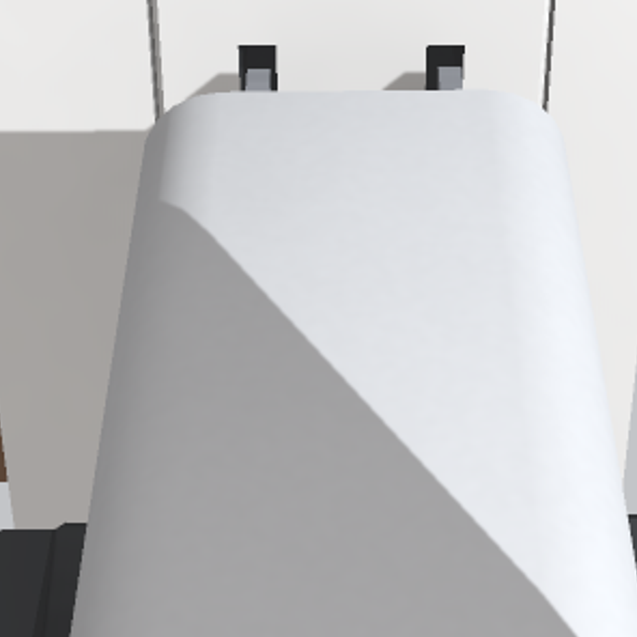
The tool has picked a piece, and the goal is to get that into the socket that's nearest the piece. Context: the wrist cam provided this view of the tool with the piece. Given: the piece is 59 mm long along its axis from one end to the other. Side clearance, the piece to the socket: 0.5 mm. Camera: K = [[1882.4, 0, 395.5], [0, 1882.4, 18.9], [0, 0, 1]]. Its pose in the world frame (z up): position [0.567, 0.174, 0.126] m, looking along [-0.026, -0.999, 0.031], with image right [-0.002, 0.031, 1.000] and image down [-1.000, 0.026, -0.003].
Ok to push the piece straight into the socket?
Yes. It's lined up and straight, so push it straight in.
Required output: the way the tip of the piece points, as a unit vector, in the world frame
[0.51, -0.86, 0.00]
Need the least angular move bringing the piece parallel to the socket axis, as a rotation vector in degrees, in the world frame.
[0, 0, 1]
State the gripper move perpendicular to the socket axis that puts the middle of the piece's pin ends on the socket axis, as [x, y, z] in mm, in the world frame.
[-0.3, -0.2, -0.2]
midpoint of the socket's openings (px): (351,90)
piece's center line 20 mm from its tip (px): (356,298)
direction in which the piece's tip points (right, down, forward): [-0.02, -0.53, 0.85]
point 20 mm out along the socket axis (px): (354,283)
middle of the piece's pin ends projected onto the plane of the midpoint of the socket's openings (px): (354,86)
